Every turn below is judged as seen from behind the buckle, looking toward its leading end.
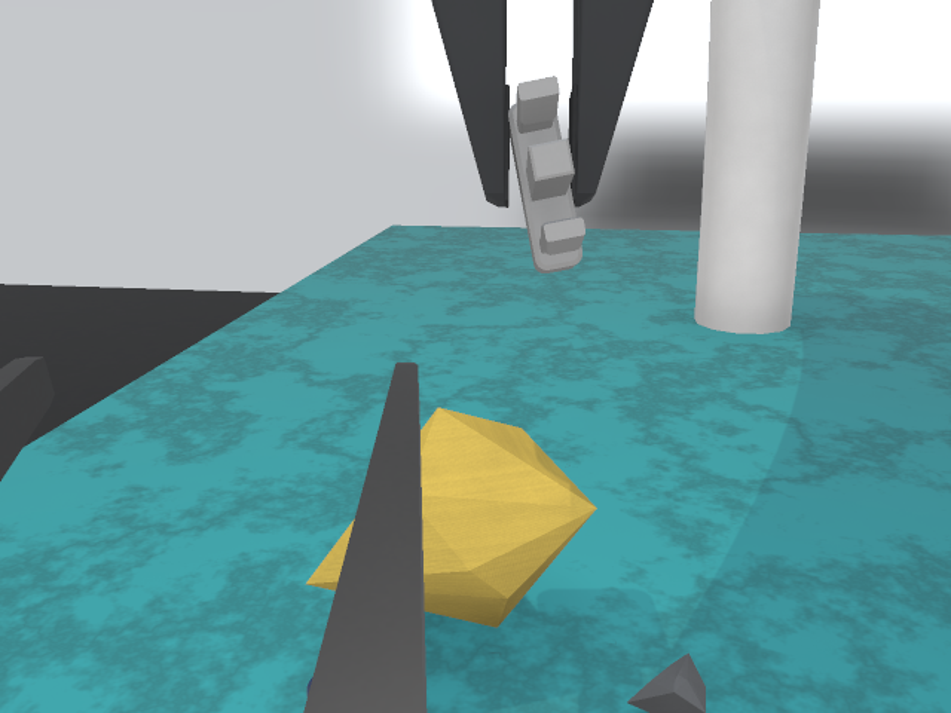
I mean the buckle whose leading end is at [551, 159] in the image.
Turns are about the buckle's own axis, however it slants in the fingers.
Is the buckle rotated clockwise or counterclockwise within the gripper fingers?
Clockwise
